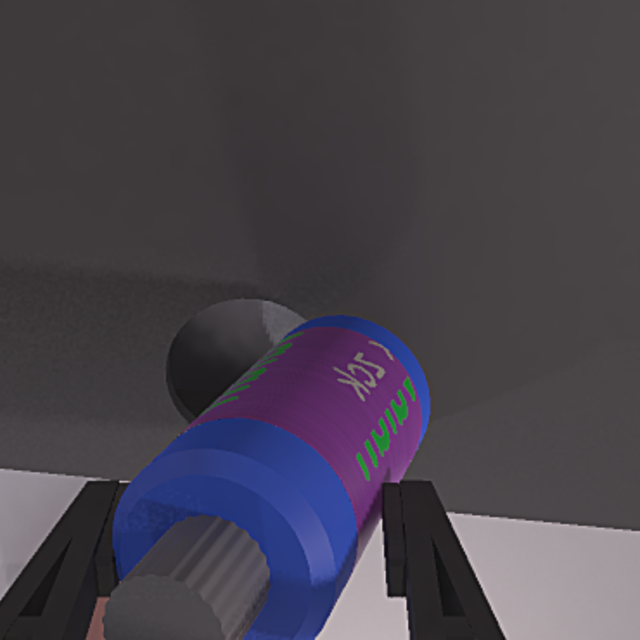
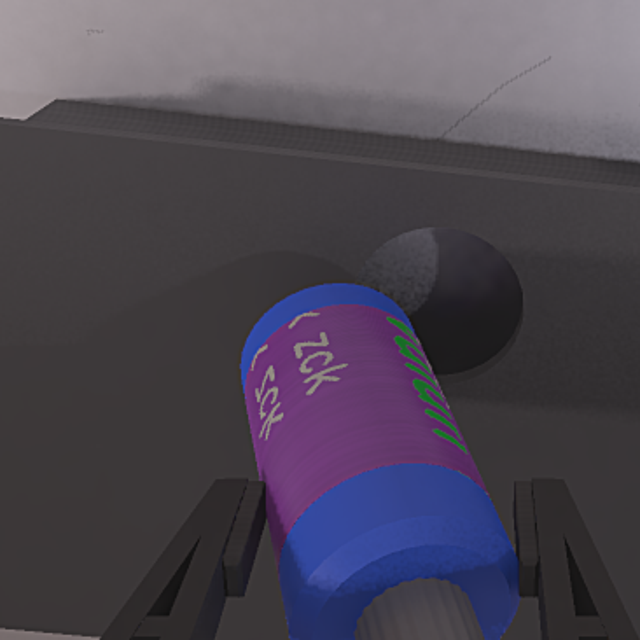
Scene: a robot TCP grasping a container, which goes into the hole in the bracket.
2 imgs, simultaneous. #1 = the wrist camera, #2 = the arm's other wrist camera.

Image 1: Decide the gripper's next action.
Tilt the container's back end 17 degrees to the right and 6 degrees away from the viewer, pivoting on its leading end. Shift the container 15.5 mm to the left and 3.6 mm away from the viewer. Then slide it straight in.
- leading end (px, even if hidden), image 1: [349, 393]
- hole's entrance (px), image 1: [248, 375]
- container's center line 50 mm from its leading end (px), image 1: [221, 560]
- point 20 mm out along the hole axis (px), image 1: [238, 441]
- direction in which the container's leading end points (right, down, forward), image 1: [0.28, -0.21, 0.94]
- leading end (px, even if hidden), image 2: [327, 352]
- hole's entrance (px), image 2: [437, 308]
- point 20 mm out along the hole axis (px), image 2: [434, 369]
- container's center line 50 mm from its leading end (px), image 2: [408, 608]
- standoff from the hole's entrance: 10.3 mm
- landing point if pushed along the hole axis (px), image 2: [335, 322]
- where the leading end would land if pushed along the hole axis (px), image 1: [348, 361]
